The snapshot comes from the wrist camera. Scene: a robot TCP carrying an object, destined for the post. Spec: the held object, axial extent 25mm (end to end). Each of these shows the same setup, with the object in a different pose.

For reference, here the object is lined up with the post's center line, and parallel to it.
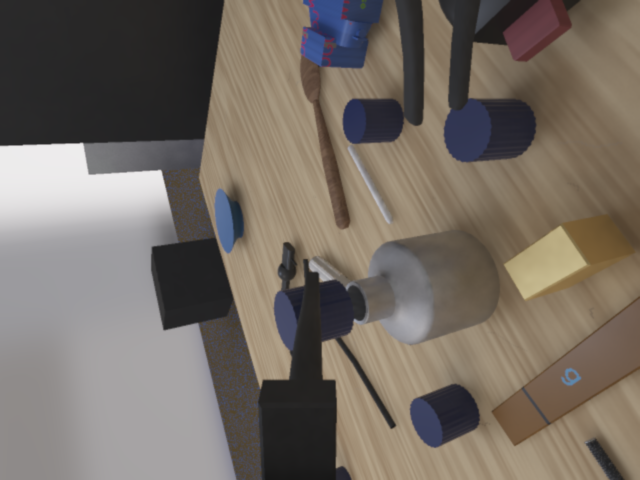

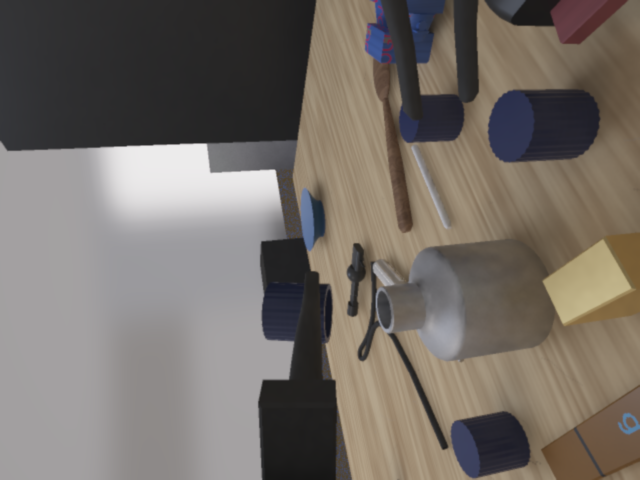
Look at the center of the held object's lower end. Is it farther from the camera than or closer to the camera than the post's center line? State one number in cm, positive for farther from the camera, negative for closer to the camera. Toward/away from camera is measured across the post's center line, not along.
+0.43
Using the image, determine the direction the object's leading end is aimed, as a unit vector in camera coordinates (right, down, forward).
[0.98, 0.01, -0.18]

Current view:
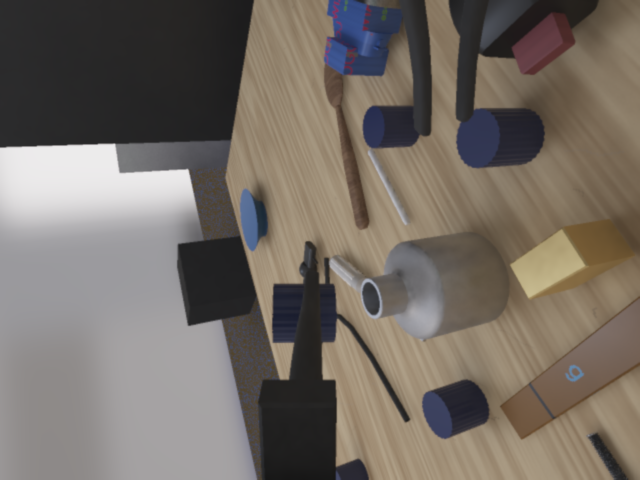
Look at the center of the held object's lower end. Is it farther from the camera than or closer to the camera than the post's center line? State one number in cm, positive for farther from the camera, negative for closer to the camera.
-1.14
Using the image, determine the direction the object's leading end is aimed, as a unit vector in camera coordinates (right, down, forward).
[1.00, 0.01, 0.07]

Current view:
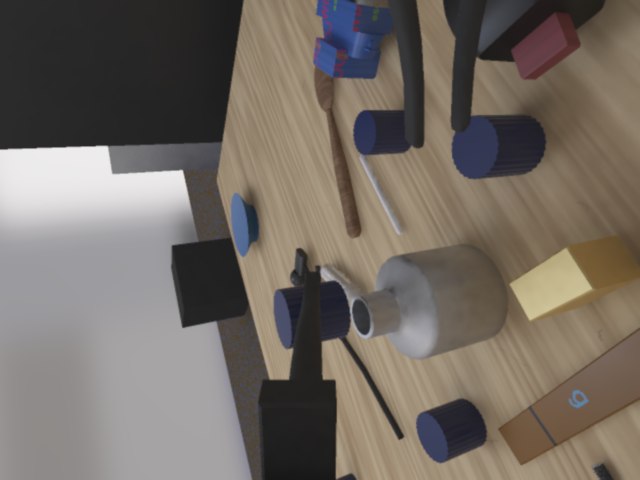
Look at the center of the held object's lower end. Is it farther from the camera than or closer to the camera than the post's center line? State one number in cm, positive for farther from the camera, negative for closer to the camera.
-0.21
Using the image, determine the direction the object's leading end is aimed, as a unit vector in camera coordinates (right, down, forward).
[0.92, -0.11, 0.37]

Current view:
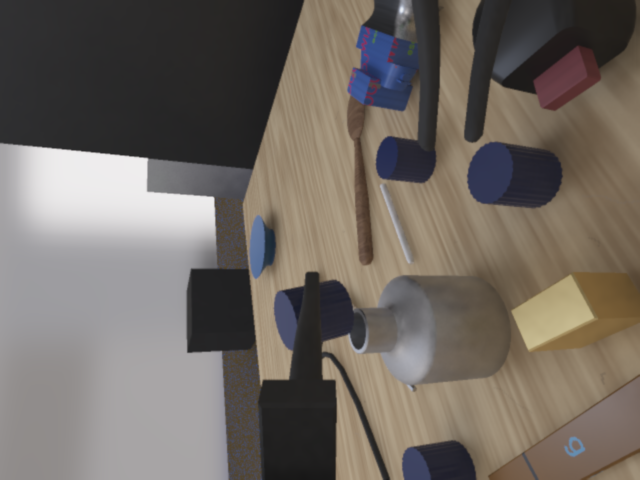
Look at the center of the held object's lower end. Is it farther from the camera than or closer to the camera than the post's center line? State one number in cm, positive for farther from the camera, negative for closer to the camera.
+0.01
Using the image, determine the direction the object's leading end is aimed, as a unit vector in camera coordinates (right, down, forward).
[0.88, -0.14, 0.45]

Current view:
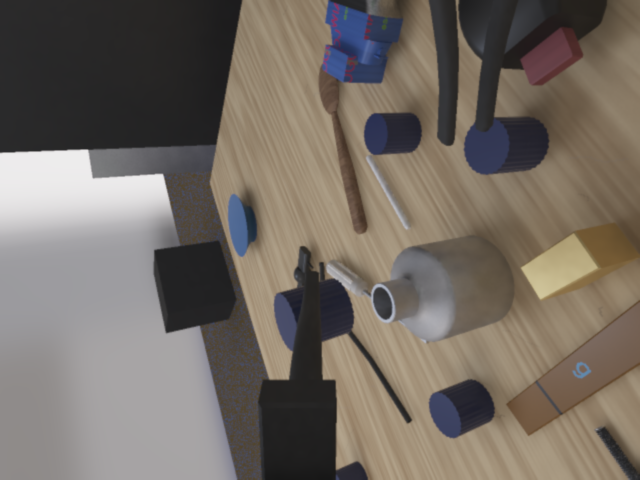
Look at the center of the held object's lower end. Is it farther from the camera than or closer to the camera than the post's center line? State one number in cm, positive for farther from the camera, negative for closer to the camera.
-0.95
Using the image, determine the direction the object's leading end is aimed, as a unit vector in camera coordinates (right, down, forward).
[0.88, -0.20, 0.43]

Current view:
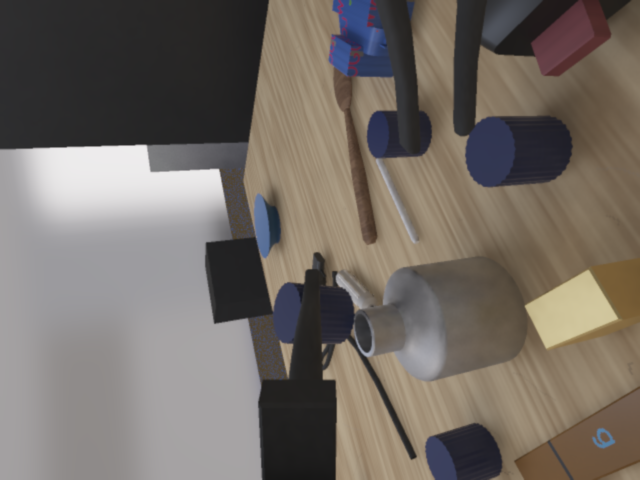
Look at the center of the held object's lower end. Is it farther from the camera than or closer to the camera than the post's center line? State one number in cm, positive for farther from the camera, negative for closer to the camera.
+1.03
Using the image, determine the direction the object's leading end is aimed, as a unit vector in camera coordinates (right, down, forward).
[0.85, 0.14, 0.51]

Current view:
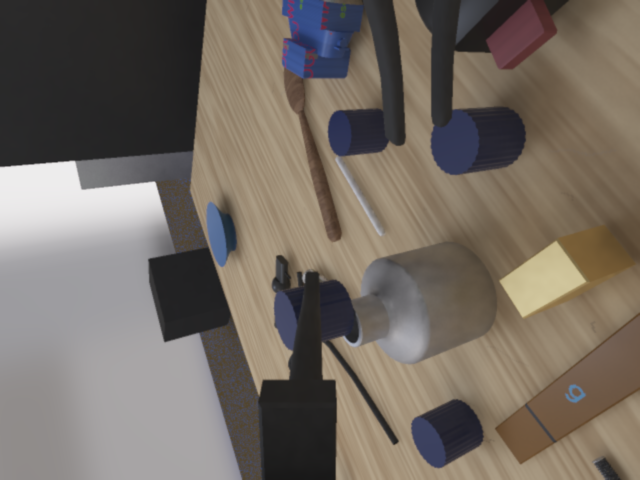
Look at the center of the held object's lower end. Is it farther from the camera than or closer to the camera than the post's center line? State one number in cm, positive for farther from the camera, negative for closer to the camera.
+0.23
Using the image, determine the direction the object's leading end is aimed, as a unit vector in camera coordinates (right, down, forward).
[0.88, -0.14, 0.45]
